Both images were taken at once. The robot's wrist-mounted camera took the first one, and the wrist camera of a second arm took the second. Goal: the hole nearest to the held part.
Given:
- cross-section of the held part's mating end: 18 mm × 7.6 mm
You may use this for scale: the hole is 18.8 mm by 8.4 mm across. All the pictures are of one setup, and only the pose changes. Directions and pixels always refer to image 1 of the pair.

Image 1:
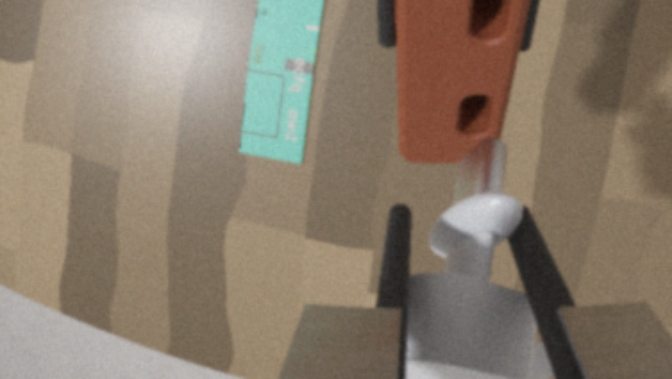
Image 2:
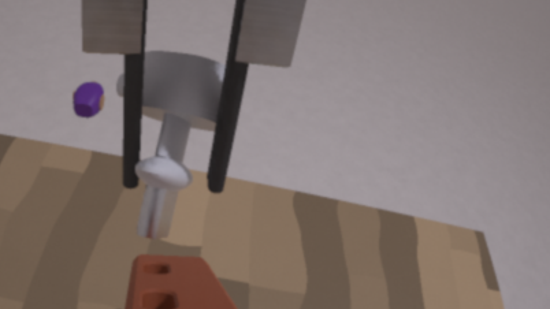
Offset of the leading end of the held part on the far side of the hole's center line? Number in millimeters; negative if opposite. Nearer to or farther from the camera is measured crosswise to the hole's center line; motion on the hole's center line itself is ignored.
2
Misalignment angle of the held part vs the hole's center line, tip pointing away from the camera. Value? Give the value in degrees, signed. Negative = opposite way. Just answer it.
1.0
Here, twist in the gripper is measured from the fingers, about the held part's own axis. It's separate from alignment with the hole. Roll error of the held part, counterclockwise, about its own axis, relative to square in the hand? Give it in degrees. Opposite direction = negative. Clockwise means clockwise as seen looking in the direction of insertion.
-23.4
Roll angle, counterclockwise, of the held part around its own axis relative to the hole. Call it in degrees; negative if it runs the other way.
-23.4
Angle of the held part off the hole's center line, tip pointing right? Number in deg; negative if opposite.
9.5
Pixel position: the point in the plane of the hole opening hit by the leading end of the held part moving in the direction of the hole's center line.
x=481, y=121
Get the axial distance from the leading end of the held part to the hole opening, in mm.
11 mm

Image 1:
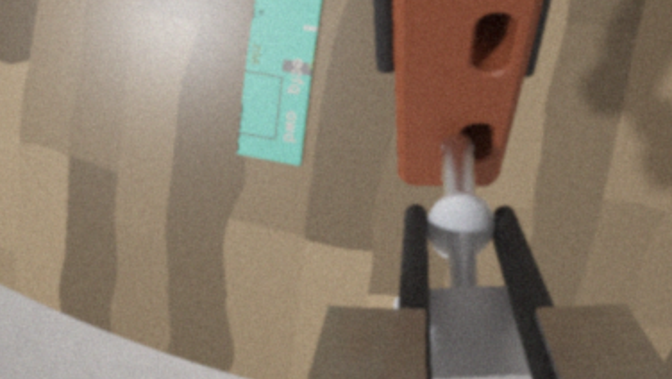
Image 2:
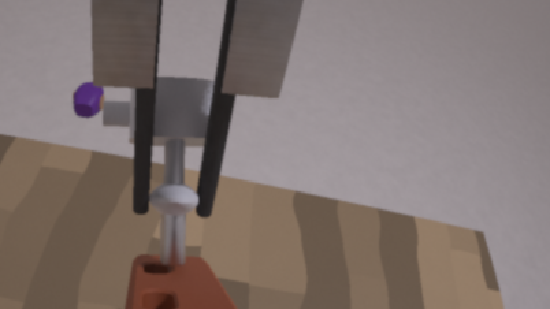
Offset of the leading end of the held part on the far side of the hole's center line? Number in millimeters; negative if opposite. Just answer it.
-1
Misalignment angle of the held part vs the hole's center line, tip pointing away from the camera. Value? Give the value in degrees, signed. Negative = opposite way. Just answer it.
-2.0
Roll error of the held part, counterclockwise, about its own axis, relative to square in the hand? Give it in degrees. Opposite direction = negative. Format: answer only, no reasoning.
3.2
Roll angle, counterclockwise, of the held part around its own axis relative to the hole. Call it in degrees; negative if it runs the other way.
3.2
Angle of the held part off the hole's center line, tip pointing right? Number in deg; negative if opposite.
-1.6
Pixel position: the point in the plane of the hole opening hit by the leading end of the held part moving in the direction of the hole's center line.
x=456, y=143
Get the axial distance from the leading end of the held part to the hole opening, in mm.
2 mm
